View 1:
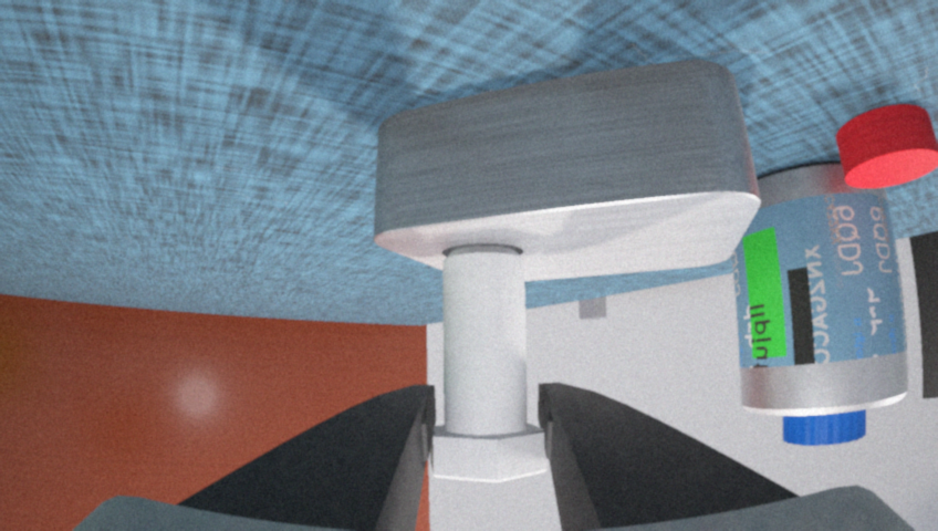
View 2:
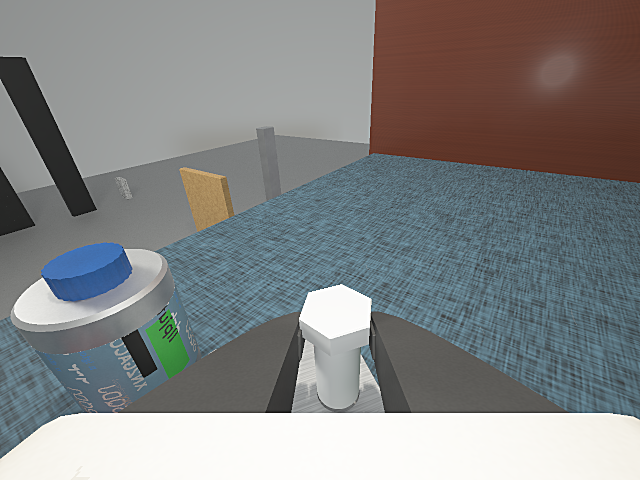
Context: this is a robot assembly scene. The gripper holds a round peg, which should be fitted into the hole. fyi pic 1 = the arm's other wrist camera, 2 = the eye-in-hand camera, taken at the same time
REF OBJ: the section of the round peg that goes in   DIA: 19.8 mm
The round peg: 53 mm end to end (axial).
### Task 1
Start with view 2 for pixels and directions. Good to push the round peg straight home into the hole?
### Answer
Yes. It's lined up and straight, so slide it straight in.
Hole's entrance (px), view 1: (482, 252)
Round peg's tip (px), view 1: (483, 253)
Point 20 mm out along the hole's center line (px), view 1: (484, 334)
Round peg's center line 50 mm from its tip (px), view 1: (486, 458)
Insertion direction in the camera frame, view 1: [-0.01, -0.98, 0.19]
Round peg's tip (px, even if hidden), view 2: (337, 390)
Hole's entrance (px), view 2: (338, 390)
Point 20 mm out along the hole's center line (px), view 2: (337, 363)
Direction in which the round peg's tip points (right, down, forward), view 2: [0.03, 0.87, 0.50]
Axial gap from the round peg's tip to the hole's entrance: 0.2 mm
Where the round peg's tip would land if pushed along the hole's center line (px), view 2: (337, 390)
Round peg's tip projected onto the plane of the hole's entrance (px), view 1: (483, 252)
